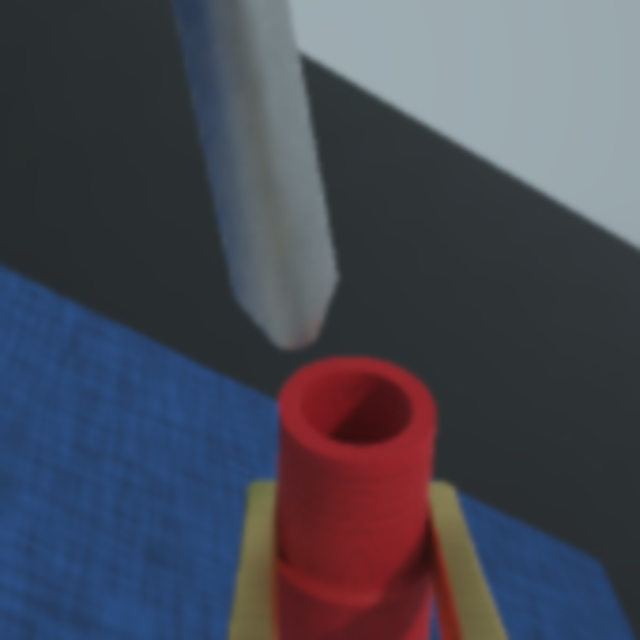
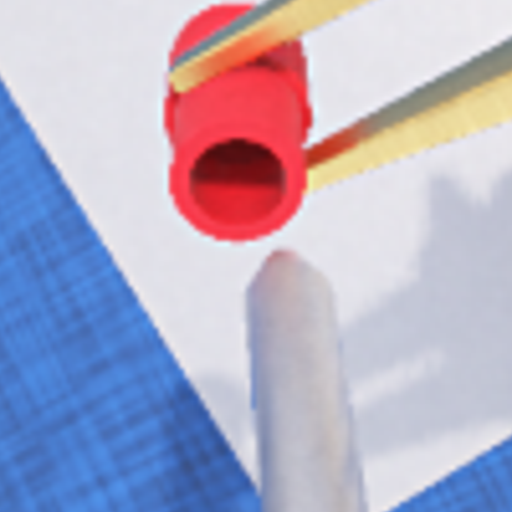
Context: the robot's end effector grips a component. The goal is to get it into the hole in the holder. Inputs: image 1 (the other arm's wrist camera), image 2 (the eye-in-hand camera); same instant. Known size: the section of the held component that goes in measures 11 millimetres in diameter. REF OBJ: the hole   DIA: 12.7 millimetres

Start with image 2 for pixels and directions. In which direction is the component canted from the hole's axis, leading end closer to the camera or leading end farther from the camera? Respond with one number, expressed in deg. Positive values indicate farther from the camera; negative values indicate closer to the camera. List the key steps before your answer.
Leading end at (284,262)
30 mm back along its center line: (307,447)
If it were straight, that would be at (292,410)
The difference has a component of 40.6 px farther from the camera
At about 7.58 px/mm, that's 40.6 / 7.58 = 5.4 mm
Its tail end leans asin(5.4 / 30) = 10° that way, so its leading end points closer to the camera
Answer: -10
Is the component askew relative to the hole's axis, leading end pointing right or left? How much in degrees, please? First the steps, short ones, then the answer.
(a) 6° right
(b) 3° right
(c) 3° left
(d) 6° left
Leading end at (284,262)
30 mm back along its center line: (307,447)
If it were straight, that would be at (292,410)
The difference has a component of 14.4 px right
At about 9.41 px/mm, that's 14.4 / 9.41 = 1.5 mm
Its tail end leans asin(1.5 / 30) = 3° that way, so its leading end points left
Answer: c
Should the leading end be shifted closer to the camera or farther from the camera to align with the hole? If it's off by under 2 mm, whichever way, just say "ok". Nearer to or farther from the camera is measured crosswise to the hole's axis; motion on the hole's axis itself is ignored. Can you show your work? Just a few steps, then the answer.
Image 2: leading end at (284,262), hole at (237,182)
Image 1: leading end at (295,335), hole at (356,406)
Let g be the gap along the axis, d the offset away from image 2's camera, and s the offset to the right in image 2
s ≈ 5.5 mm
In image 2 it looks 9.8 mm out along the axis: 0.47 g + 0.88 d - 0.03 s = 9.8
In image 1 it looks 6.7 mm out along the axis: 0.77 g + 0.25 d - 0.59 s = 6.7
Solving: g = 11.2 mm, d = 5.4 mm
Answer: Closer
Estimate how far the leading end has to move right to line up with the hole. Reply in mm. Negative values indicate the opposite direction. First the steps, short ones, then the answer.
Leading end at (284,262), hole at (237,182)
Gap along the axis ≈ 11.3 mm
Pushed straight in, it lands at (281,216)
Its miss has a component of 42.6 px right
Scale that way ≈ 7.76 px/mm
Offset = 42.6 / 7.76 = 5.5 mm
Answer: -5.5
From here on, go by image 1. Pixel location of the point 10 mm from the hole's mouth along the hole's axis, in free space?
(360,333)
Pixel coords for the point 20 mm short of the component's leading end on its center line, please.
(263,169)
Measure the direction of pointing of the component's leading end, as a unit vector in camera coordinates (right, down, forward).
[0.17, 0.92, 0.35]
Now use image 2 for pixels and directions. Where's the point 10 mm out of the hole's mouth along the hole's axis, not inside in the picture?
(238,221)
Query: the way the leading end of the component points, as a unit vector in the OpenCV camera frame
[-0.07, -0.61, 0.79]
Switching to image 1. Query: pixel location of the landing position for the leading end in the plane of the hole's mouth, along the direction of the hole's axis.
(293,419)
